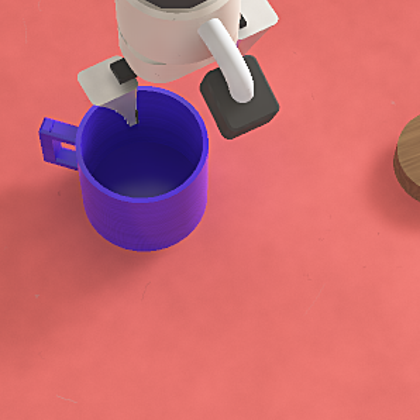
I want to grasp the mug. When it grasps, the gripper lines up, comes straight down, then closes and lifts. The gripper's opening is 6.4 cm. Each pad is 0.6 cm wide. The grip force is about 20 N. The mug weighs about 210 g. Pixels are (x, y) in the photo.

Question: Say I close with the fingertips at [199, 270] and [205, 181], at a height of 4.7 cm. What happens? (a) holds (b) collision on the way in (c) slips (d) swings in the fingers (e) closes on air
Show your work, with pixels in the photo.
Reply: Way in: a finger hits the mug at [202, 161].
Answer: b
